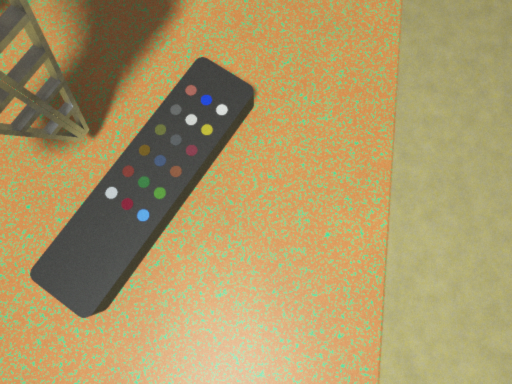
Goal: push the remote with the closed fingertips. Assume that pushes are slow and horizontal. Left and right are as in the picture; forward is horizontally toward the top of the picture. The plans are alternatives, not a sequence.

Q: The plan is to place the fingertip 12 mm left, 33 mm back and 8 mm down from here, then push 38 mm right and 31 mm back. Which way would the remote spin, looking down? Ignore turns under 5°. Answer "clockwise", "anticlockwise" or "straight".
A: anticlockwise

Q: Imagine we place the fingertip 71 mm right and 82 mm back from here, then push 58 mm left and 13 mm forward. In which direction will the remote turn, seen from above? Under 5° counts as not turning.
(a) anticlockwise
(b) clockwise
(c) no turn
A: b

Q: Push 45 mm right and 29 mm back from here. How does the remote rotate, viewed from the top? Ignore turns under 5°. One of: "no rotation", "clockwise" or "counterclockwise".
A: no rotation

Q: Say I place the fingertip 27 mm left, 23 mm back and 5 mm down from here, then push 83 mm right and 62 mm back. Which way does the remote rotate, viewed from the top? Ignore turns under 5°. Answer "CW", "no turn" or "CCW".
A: CCW

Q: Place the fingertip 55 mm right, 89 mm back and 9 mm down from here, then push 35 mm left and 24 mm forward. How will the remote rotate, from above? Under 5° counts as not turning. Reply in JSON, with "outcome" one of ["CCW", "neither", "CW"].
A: {"outcome": "CW"}

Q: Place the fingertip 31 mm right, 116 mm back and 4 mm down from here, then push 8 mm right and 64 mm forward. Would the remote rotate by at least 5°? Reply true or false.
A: true

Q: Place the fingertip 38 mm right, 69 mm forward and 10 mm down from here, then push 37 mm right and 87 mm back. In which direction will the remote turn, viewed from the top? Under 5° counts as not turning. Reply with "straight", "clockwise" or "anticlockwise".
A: clockwise

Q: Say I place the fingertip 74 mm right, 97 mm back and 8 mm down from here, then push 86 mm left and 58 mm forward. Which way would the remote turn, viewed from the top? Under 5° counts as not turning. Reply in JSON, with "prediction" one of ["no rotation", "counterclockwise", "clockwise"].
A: {"prediction": "clockwise"}

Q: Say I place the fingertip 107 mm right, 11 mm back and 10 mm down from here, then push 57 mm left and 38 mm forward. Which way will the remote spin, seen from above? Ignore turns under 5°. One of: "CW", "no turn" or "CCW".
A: CCW
